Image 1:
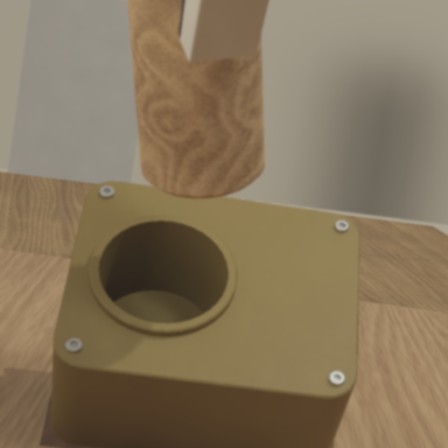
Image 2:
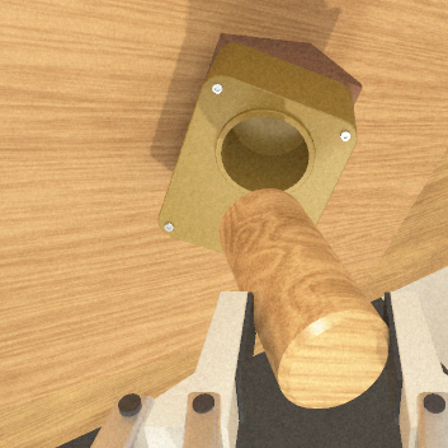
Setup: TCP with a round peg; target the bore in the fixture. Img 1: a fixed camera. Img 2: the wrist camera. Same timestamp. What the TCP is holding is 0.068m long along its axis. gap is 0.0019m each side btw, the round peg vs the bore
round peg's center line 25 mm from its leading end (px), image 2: [284, 267]
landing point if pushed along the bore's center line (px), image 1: [188, 262]
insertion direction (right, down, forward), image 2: [0.00, -0.48, 0.87]
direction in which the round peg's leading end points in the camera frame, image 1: [-0.02, 0.87, 0.49]
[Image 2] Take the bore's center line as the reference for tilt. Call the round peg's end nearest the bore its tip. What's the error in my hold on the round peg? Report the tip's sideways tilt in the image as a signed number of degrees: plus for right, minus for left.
-20°
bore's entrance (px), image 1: [164, 270]
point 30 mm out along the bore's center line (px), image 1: [175, 195]
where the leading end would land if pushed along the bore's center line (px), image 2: [269, 172]
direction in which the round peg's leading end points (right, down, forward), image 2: [-0.36, -0.41, 0.84]
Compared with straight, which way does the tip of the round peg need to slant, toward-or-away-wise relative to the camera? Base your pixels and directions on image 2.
Toward the camera
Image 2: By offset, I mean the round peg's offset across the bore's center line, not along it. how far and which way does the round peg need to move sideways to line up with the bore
2.4 mm left
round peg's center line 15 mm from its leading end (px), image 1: [200, 116]
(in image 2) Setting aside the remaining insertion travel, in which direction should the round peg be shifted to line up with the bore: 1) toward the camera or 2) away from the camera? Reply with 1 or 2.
1
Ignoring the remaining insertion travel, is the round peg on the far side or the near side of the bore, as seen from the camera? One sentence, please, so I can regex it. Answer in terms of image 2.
It is on the far side.
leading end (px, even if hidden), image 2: [261, 225]
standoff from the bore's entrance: 35.7 mm
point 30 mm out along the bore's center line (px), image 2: [258, 198]
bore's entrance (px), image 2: [265, 156]
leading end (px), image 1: [203, 172]
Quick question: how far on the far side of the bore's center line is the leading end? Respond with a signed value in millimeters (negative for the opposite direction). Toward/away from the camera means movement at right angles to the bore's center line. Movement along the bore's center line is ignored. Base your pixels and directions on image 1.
3.8
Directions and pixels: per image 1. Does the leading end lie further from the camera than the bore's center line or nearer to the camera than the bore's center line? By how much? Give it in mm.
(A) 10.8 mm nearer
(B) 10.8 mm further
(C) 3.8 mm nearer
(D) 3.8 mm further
D
